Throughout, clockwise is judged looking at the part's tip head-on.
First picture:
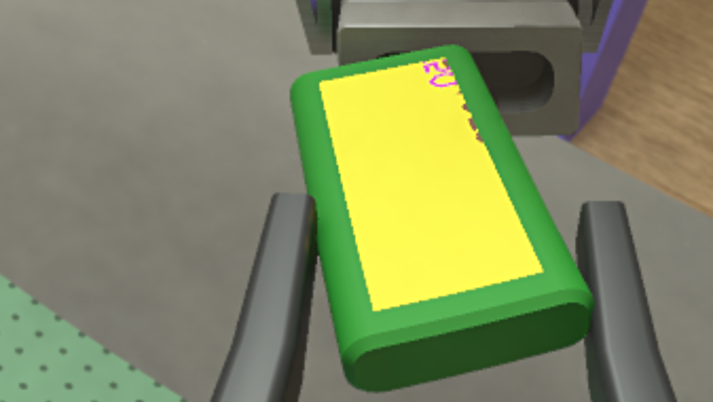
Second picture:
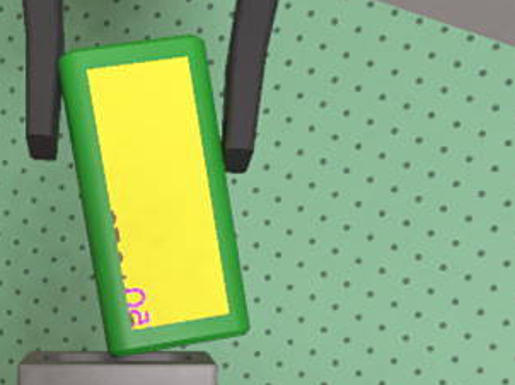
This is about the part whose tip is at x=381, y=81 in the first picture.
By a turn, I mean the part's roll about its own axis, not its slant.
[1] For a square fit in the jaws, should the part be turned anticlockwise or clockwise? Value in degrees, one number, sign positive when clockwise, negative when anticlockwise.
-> -6.9

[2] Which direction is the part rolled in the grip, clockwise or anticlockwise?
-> Clockwise
